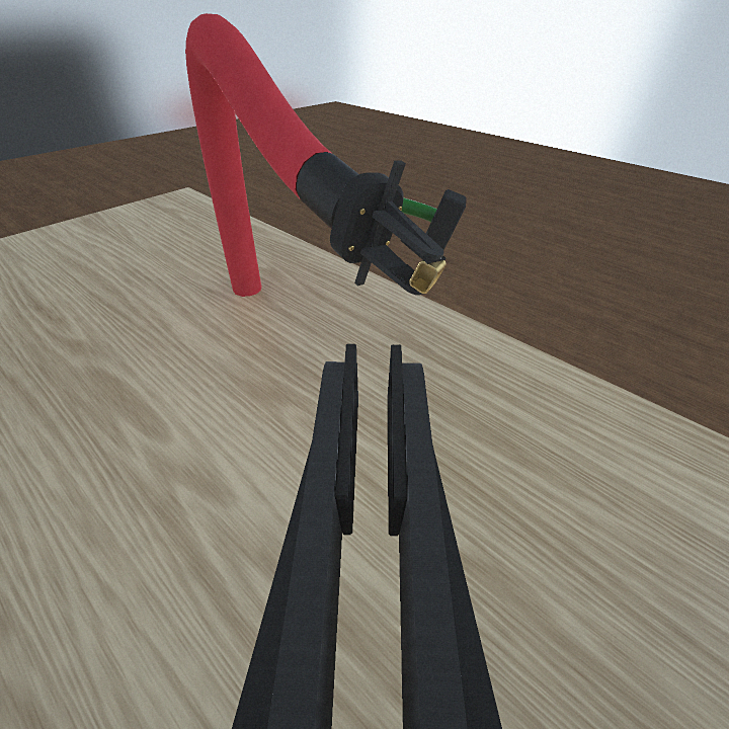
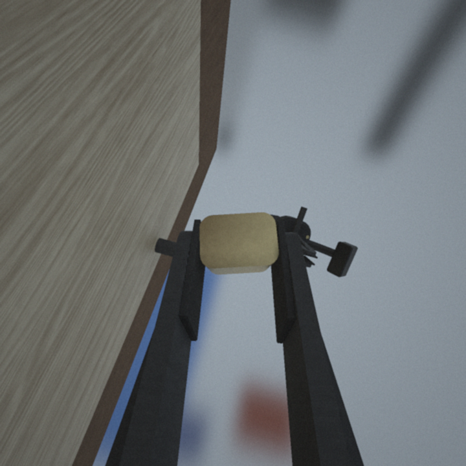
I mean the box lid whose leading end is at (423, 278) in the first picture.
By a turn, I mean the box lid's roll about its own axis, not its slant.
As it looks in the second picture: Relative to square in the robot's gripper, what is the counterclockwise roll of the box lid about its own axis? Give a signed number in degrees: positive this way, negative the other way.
+4
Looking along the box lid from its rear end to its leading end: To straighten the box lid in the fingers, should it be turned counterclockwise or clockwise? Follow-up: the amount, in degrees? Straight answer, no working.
4° clockwise
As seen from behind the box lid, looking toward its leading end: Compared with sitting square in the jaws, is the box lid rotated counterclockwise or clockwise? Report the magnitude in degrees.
4° counterclockwise
